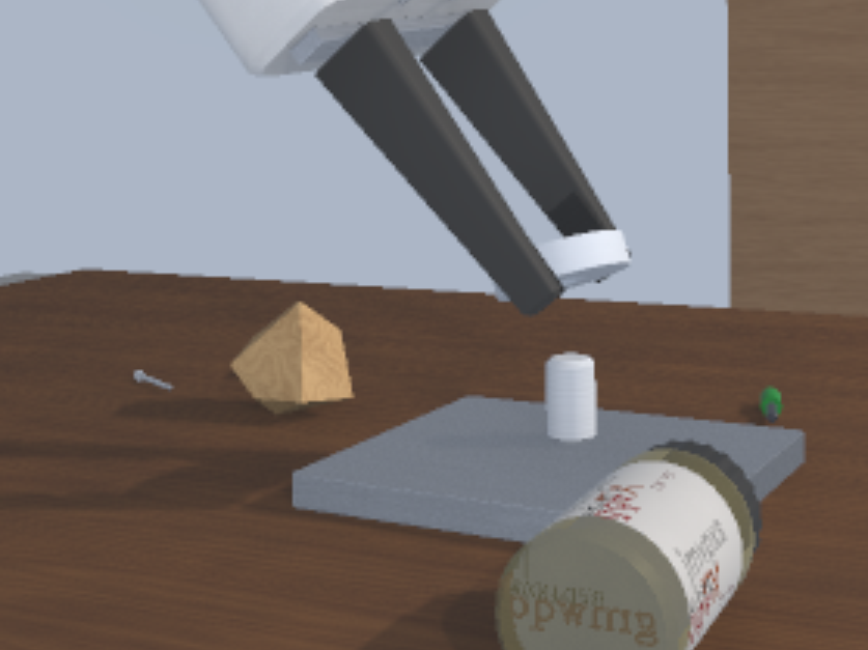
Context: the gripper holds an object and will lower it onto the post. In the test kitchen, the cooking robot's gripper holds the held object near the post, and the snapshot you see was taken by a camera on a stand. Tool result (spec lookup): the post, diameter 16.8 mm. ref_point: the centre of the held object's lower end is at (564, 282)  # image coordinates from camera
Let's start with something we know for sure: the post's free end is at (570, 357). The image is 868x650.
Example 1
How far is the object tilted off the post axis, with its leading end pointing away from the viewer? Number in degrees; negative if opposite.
-15

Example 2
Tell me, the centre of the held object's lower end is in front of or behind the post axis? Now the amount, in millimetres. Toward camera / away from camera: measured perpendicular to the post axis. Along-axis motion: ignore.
Hard to tell from this view: somewhere between 16.0 mm in front and 6.0 mm behind. I'd look again from closer, or from another side.

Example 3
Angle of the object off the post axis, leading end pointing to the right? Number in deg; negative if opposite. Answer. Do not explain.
15

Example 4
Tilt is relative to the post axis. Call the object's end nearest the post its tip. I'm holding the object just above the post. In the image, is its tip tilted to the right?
Yes
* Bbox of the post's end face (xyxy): [551, 353, 588, 361]
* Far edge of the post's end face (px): (570, 353)
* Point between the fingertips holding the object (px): (582, 287)
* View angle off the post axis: 78°
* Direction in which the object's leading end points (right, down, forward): [0.26, 0.94, -0.23]
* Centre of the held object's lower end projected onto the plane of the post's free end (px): (565, 359)
